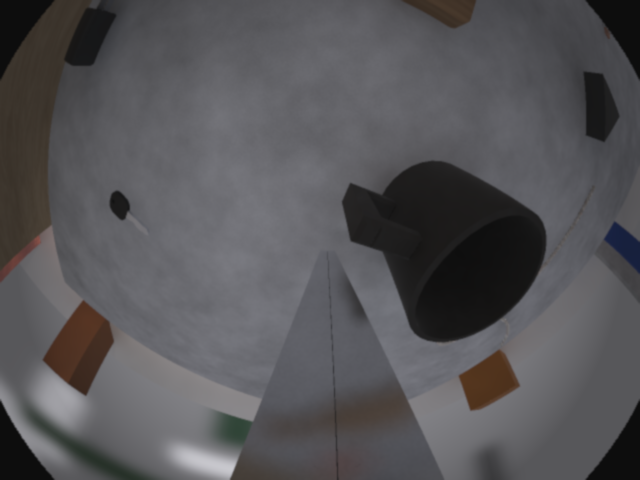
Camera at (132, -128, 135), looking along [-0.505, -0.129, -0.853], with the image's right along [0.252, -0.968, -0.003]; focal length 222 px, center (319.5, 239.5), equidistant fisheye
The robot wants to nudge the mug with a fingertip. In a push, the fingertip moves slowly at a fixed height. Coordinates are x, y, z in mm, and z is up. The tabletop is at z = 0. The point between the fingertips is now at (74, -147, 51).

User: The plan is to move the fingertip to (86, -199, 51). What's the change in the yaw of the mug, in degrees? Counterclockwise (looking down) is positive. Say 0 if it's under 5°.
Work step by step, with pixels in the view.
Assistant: The push goes from (327, 256) to (430, 258).
In the view, it goes mostly right.
The center of mass is at (443, 237). Projected to the push's height, it's at (458, 256).
The push's line passes through the center of mass.
Pushing right, through the center of mass, slides it with almost no turn.
Answer: 0

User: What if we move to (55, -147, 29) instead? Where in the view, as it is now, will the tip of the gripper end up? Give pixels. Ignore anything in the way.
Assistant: (317, 260)

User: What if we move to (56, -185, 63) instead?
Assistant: (389, 313)

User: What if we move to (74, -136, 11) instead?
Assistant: (308, 214)

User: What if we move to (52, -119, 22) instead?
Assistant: (273, 248)
